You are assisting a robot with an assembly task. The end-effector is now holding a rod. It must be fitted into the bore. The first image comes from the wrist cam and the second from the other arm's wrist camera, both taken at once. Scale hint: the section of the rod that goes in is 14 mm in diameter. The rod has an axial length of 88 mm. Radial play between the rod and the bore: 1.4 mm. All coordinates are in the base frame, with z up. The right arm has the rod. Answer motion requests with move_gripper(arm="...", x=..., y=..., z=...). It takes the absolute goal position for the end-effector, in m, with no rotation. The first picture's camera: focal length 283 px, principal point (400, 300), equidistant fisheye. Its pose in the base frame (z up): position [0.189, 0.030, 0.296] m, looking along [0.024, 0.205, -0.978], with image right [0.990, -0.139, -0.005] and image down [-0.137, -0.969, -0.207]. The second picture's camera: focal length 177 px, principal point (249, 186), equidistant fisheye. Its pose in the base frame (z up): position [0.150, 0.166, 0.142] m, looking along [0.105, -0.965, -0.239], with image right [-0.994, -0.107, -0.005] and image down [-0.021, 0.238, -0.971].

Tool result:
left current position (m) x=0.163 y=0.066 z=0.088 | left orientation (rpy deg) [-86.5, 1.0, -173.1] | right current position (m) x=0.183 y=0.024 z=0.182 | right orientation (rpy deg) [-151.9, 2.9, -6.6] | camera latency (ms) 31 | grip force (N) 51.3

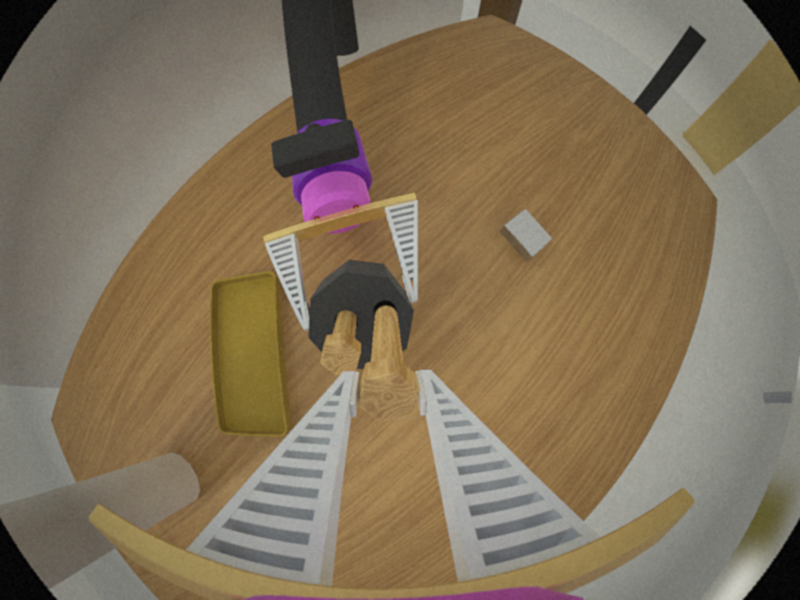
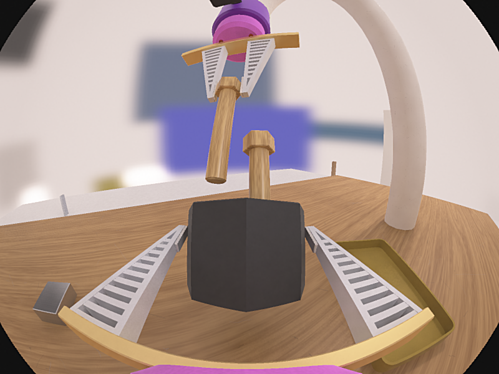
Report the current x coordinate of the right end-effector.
0.183 m
